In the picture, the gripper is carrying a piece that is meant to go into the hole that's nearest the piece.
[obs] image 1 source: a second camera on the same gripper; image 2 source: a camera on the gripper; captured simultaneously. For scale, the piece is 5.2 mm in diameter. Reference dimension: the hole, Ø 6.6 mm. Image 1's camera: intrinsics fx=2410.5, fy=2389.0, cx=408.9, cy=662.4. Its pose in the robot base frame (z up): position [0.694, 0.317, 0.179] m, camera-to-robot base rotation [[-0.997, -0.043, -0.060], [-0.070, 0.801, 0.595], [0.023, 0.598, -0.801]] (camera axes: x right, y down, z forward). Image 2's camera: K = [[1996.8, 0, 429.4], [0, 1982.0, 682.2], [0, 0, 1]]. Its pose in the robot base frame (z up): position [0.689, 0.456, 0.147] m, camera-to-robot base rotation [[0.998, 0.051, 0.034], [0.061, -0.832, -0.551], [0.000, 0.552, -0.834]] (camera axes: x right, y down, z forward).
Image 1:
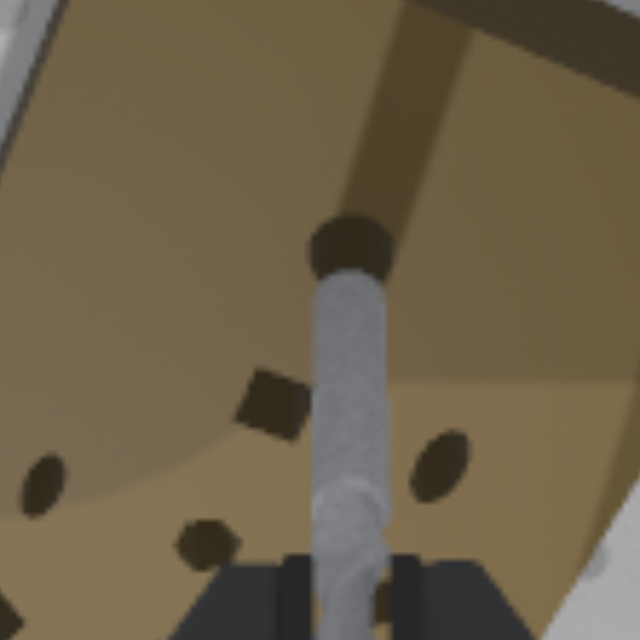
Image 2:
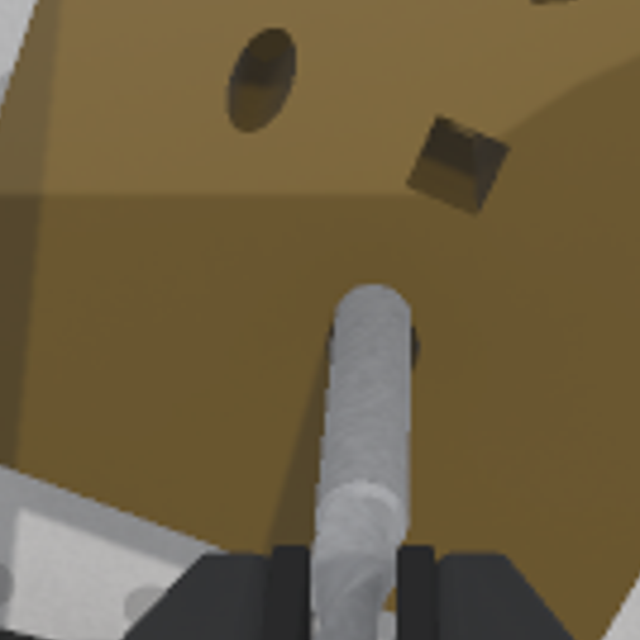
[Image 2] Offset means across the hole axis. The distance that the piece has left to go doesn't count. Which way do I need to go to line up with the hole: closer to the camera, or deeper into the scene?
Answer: Deeper into the scene.
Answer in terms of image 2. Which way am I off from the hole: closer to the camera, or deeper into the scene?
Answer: Closer to the camera.
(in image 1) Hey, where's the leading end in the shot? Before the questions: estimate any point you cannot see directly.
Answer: [349, 298]
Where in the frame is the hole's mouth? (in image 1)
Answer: [351, 253]
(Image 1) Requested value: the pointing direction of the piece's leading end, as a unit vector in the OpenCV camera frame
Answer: [-0.02, -0.60, 0.80]
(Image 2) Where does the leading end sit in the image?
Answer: [373, 317]
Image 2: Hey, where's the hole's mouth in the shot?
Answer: [372, 347]
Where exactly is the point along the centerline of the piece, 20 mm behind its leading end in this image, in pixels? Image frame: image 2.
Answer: [365, 449]
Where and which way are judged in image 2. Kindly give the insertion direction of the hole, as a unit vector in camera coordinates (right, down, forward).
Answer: [0.00, -0.55, 0.83]
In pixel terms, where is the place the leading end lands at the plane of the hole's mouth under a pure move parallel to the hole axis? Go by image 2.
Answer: [374, 308]
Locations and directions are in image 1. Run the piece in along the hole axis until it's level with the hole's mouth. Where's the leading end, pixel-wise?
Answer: [349, 288]
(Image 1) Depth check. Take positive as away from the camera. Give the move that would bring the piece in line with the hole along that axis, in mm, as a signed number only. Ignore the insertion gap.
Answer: -2.9
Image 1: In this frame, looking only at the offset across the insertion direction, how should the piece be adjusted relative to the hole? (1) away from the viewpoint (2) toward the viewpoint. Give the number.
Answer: 2
